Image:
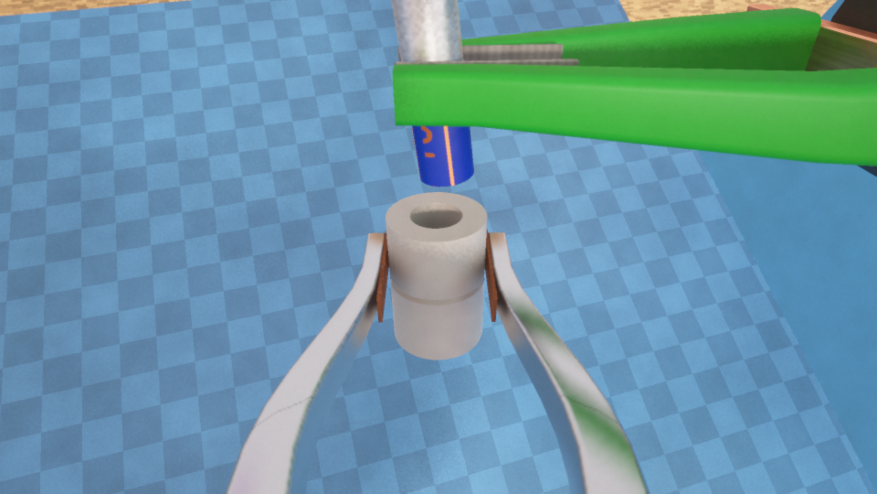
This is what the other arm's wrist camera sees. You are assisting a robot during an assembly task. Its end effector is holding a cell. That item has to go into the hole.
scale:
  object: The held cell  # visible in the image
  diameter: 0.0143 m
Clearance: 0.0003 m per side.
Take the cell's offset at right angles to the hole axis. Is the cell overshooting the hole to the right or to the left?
right
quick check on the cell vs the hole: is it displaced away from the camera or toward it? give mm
toward the camera, 2 mm
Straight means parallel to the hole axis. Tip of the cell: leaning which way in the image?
Right
